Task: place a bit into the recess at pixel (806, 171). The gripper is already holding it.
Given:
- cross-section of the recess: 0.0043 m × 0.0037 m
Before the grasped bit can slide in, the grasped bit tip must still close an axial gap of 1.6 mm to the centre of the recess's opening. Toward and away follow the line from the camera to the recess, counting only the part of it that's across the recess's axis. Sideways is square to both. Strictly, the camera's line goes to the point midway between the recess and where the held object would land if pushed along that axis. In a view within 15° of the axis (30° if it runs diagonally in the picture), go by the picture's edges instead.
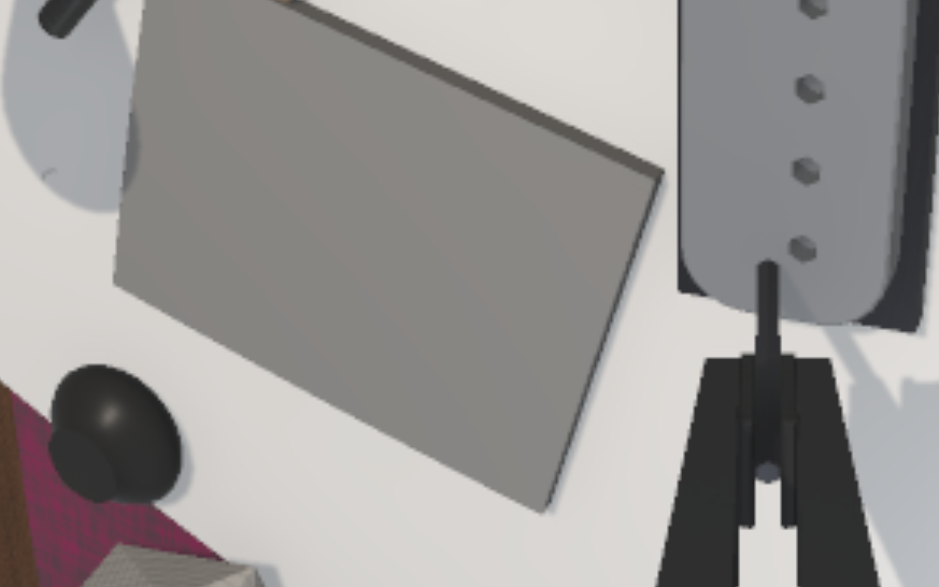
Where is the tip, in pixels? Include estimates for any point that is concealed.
(767, 269)
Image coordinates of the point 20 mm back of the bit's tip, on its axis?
(767, 347)
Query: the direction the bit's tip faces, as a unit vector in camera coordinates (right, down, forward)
[0.00, -0.45, 0.89]
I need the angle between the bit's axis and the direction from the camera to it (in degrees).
29°
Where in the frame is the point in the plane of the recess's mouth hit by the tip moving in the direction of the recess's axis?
(771, 263)
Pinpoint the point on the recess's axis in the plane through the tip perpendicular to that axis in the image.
(803, 176)
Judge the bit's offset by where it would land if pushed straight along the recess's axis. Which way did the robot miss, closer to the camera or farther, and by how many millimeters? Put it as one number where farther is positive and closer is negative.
+14.9 mm
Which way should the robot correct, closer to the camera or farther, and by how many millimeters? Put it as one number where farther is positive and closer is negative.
-14.9 mm
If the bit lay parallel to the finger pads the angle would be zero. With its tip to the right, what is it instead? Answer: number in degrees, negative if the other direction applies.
0
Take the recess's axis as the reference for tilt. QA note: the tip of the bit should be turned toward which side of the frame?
Right
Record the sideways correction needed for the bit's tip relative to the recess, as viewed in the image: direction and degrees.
Right, 15°
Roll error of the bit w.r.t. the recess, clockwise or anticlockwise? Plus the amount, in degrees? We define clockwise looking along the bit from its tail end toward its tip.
Can't tell exactly from this view: probably between 8° clockwise and 25° anticlockwise. I'd look again from closer, or from another side.
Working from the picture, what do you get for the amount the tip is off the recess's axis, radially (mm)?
15.2 mm
